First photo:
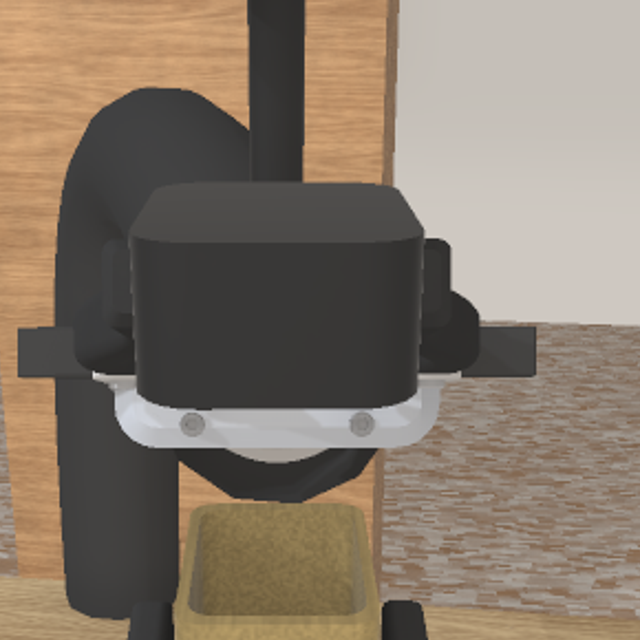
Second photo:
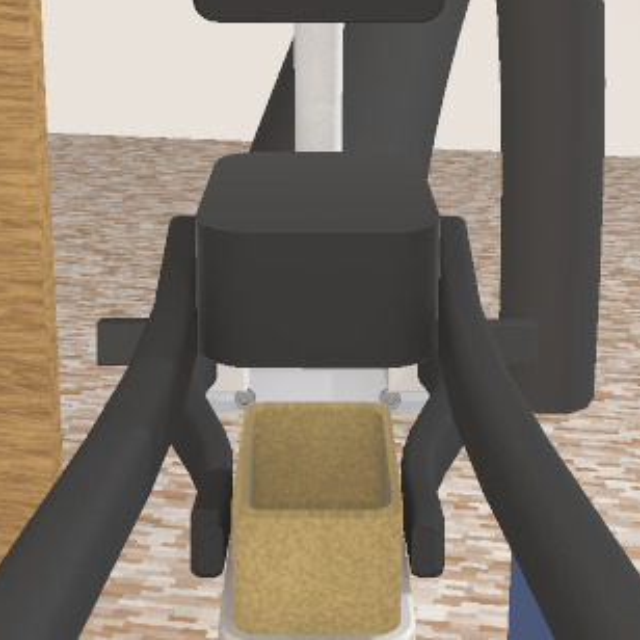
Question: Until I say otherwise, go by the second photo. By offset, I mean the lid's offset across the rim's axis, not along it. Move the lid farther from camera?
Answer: Yes
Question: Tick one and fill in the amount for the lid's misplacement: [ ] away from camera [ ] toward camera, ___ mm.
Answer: Toward camera, 3.9 mm
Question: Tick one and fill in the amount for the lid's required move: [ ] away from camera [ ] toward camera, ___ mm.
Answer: Away from camera, 3.9 mm
